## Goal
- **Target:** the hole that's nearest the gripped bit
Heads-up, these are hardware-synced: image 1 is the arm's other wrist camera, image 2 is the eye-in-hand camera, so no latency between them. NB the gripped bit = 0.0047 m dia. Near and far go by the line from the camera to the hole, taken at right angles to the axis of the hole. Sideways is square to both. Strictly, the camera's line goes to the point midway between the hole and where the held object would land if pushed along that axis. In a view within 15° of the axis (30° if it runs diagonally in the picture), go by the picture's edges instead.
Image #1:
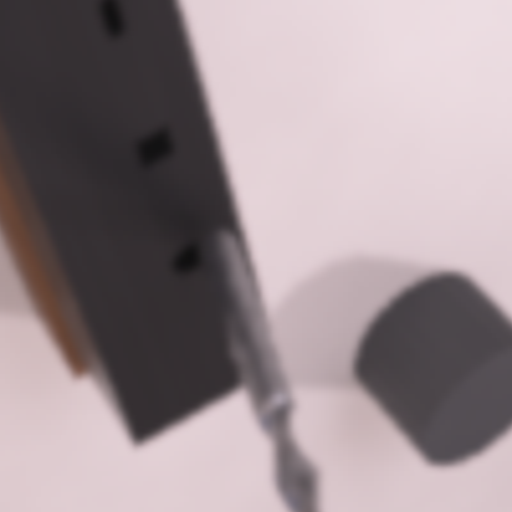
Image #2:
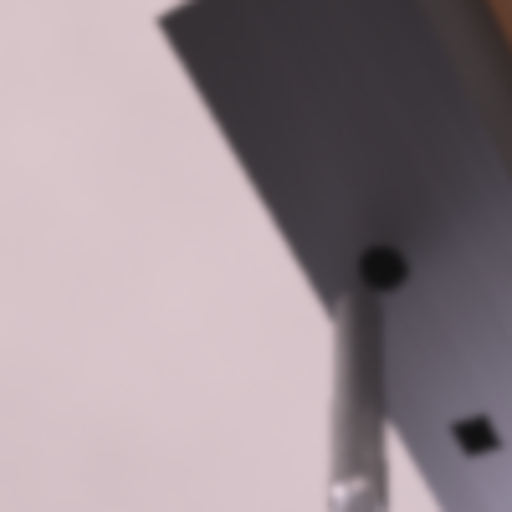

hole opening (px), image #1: [189, 258]
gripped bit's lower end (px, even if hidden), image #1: [217, 243]
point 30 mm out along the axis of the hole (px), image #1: [309, 408]
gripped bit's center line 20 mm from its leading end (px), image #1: [253, 346]
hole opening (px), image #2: [383, 268]
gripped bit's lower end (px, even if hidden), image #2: [358, 309]
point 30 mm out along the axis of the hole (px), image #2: [279, 442]
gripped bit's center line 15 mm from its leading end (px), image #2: [358, 392]
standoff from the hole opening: 2.2 mm
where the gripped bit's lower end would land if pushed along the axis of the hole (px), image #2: [365, 298]
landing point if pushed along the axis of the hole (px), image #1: [209, 234]
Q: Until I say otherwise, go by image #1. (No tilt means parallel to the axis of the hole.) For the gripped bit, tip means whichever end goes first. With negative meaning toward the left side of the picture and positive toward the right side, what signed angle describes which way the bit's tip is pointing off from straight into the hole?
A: +13°
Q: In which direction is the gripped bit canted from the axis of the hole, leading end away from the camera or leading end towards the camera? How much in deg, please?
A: 11° away
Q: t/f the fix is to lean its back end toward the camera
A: false
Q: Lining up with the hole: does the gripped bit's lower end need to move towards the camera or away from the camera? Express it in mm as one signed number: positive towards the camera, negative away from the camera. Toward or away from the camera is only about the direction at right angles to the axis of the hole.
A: -1.4
